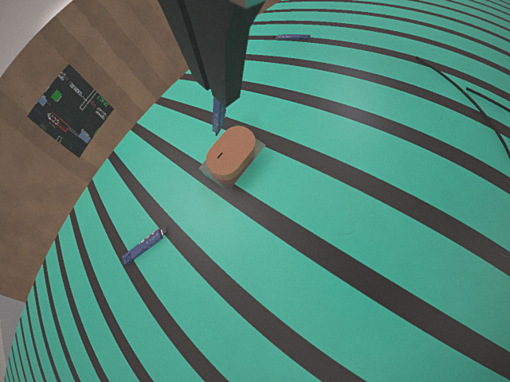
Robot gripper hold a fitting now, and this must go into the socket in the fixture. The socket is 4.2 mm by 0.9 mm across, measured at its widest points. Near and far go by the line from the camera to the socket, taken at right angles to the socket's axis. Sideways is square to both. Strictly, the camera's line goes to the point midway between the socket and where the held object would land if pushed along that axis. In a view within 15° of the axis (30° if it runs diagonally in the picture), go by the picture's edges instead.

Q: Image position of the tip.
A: (218, 132)
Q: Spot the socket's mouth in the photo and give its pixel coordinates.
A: (219, 155)
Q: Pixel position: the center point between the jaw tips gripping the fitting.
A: (216, 89)
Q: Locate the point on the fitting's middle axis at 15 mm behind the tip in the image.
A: (219, 110)
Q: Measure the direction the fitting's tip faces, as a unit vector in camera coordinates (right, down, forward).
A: [-0.17, 0.35, 0.92]
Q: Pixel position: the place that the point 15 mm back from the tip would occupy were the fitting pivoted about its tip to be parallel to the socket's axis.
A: (212, 114)
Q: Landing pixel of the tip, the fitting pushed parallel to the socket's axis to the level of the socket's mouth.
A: (225, 156)
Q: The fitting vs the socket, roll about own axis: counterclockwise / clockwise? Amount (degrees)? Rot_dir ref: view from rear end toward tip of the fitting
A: Unclear from this view: somewhere between 9° clockwise and 27° counterclockwise. A closer look or another angle would help.
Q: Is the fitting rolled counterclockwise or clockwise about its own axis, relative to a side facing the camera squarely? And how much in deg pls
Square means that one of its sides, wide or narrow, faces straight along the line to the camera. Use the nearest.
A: Hard to tell from this view: somewhere between 48° clockwise and 13° clockwise. A closer look or another angle would help.
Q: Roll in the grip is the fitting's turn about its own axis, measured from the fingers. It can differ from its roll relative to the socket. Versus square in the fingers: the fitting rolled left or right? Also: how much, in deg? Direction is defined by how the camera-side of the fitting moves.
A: Can't tell exactly from this view: probably between 3° right and 38° right. I'd look again from closer, or from another side.
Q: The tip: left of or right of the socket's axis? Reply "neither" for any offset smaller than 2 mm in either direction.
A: right
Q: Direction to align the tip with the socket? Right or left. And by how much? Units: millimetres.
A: left, 2.8 mm
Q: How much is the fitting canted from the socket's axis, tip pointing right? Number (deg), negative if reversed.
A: -12
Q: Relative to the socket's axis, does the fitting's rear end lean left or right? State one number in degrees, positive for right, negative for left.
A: +12
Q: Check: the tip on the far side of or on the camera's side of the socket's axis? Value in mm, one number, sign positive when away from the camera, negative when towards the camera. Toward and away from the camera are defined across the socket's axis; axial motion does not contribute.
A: -1.5
